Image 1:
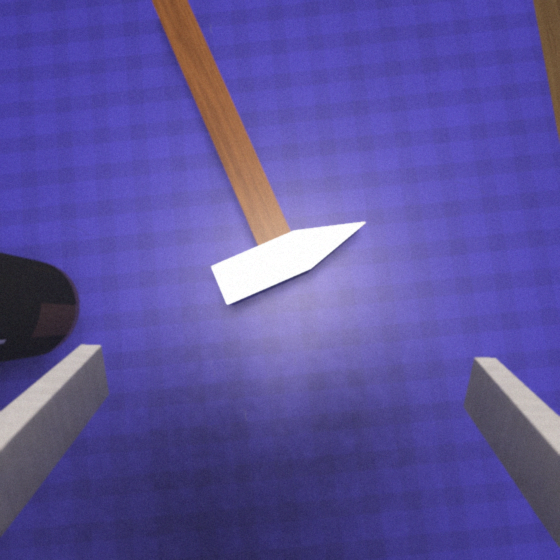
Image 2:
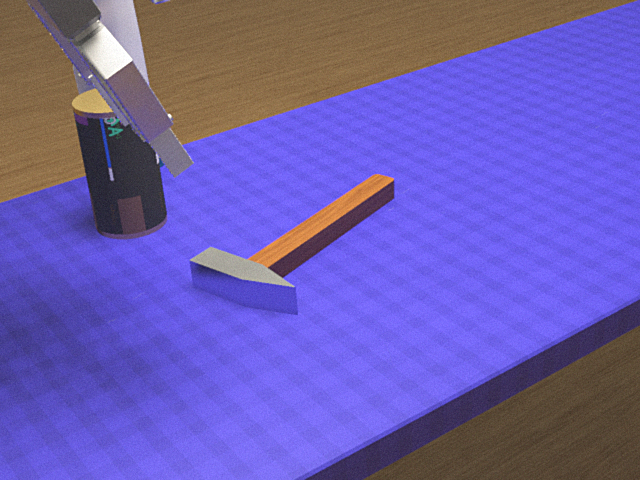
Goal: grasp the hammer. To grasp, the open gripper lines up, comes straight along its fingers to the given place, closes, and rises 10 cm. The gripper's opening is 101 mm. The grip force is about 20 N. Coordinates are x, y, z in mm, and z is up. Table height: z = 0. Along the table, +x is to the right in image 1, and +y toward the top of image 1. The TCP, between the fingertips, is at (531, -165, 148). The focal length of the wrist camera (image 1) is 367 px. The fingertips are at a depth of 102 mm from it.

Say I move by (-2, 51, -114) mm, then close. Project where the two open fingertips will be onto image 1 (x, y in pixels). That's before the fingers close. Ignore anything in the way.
(198, 255) and (366, 260)

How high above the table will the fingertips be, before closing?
35 mm

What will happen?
The fingers miss it, and close on air.

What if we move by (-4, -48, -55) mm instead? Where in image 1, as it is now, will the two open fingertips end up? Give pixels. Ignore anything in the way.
(156, 468) and (399, 478)

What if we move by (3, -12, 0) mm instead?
(113, 416) and (480, 430)
